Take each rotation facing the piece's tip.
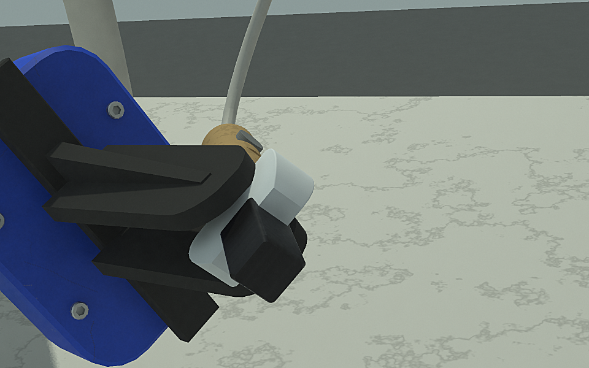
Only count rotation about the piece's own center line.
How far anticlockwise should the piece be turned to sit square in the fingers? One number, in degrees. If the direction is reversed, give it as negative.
-17
